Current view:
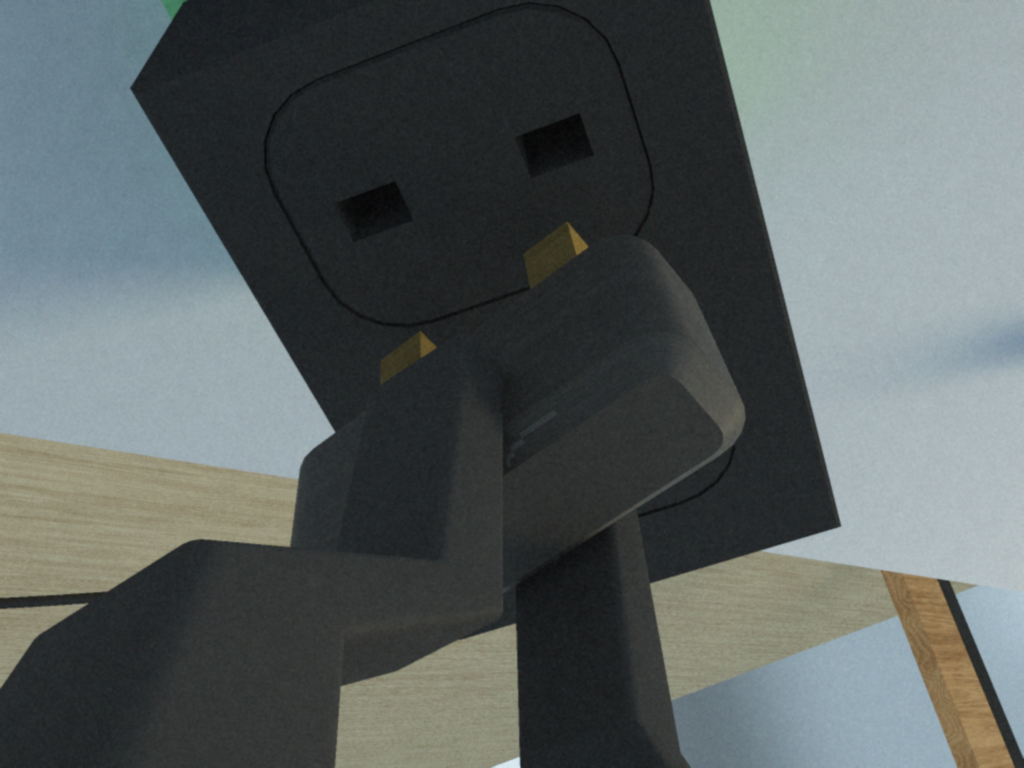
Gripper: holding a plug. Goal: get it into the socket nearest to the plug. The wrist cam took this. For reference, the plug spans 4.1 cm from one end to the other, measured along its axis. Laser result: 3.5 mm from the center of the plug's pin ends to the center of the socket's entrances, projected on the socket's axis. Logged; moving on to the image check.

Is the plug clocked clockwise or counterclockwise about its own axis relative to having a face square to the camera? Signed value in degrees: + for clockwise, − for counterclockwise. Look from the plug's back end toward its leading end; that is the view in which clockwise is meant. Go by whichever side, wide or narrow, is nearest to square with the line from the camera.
-33.2
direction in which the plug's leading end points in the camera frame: [-0.09, -0.55, 0.83]

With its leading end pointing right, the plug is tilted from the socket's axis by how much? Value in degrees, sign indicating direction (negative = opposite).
-1.2
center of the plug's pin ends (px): (481, 302)
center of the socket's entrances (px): (463, 179)

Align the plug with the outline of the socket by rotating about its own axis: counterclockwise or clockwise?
clockwise

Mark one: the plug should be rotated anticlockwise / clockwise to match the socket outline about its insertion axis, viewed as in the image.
clockwise

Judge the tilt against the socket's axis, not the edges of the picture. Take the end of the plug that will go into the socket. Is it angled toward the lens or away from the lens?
Away from the lens

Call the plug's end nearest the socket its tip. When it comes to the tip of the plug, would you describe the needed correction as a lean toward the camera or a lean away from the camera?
Toward

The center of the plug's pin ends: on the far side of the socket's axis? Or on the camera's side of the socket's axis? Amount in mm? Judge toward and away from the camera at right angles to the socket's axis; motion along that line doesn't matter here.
far side, 14 mm

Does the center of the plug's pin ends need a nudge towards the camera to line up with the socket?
yes
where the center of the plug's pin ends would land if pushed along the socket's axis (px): (480, 287)
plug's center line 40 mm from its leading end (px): (508, 526)
